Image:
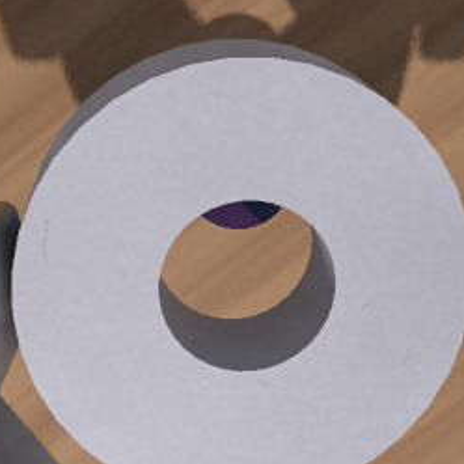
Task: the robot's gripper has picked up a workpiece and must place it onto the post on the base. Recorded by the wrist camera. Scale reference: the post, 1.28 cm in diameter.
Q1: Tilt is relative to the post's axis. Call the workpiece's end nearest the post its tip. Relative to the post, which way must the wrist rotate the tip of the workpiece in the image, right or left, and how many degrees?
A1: Right, 6 degrees
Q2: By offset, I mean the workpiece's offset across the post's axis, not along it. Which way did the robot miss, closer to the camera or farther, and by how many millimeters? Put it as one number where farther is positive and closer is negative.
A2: +4 mm
